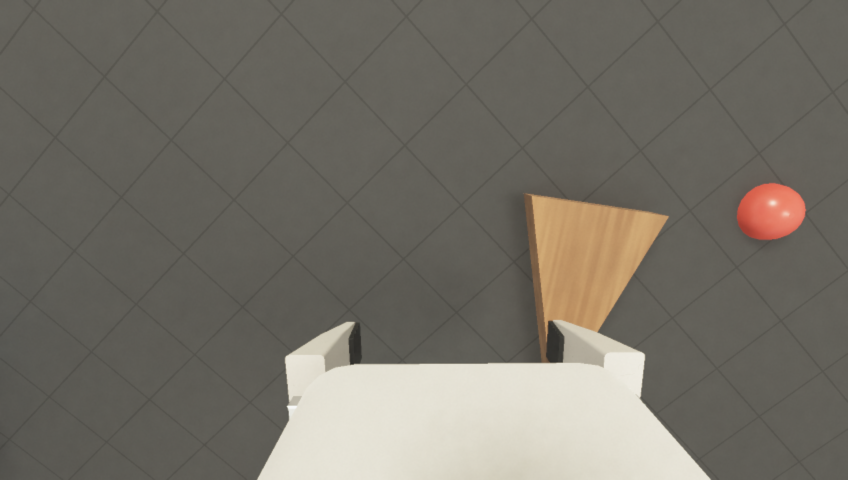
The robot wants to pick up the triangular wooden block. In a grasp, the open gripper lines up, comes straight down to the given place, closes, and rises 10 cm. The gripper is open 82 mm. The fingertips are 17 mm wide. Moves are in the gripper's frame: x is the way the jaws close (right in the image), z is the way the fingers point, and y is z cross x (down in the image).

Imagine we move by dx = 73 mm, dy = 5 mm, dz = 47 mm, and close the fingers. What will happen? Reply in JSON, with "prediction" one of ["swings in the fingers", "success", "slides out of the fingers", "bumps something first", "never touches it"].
{"prediction": "success"}

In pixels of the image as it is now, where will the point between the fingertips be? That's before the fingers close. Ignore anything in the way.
(578, 308)
